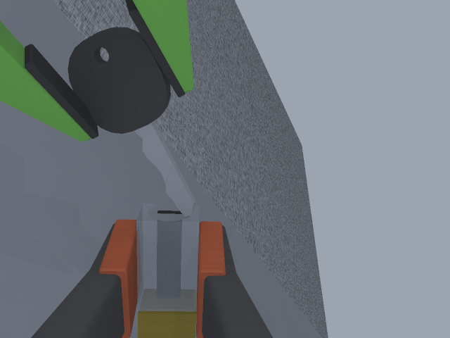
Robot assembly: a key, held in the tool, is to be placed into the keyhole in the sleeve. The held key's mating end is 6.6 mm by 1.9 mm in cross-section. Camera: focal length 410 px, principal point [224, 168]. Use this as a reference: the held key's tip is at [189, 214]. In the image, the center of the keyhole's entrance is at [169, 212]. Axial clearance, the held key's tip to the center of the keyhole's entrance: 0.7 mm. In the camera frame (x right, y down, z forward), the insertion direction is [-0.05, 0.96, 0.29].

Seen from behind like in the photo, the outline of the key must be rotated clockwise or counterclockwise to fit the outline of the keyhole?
counterclockwise
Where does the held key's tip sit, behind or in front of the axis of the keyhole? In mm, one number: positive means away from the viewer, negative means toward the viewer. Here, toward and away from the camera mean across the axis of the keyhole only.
-3
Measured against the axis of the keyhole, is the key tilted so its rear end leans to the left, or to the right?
left
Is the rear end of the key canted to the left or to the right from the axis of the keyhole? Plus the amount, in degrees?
28 deg left
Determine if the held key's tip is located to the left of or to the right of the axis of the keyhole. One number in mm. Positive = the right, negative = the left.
6
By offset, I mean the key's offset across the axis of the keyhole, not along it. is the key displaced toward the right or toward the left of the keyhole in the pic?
toward the right
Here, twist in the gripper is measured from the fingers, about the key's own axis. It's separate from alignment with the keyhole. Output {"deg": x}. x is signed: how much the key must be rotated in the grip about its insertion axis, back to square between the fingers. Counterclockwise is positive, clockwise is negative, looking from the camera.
{"deg": 18}
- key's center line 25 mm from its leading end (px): [147, 136]
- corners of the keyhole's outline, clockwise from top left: [157, 210], [182, 210], [181, 214], [157, 213]
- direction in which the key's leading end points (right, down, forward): [0.42, 0.86, 0.28]
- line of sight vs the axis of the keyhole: 67 deg
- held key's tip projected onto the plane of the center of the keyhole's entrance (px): [189, 216]
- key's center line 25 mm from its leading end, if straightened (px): [191, 127]
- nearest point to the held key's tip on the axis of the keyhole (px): [169, 209]
